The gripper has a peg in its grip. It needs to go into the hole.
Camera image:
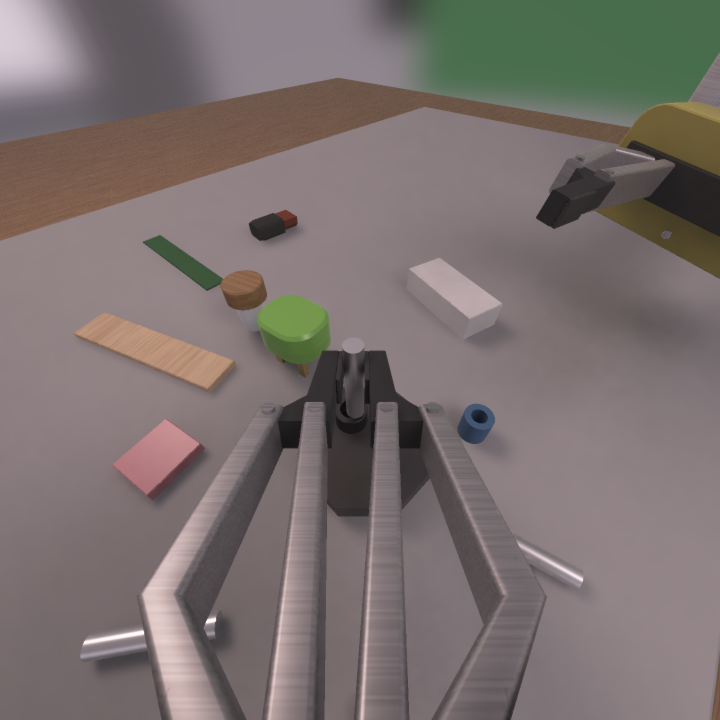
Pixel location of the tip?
[355, 410]
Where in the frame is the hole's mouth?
[351, 408]
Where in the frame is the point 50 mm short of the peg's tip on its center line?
[353, 346]
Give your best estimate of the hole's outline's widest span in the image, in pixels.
22 px
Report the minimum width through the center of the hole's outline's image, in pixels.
19 px
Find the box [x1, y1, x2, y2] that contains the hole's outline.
[340, 399, 362, 418]
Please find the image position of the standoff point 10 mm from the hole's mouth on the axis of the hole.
[350, 398]
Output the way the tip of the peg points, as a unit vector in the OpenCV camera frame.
[0.00, 0.65, 0.76]
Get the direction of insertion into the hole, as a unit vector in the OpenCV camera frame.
[0.00, 0.65, 0.76]
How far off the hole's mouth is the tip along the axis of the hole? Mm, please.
4.0 mm
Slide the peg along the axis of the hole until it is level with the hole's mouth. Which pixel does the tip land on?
[355, 414]
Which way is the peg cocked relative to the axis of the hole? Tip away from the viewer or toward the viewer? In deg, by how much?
0°
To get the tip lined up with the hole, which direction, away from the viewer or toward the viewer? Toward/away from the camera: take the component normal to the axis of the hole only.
away
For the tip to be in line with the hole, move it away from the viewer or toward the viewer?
away
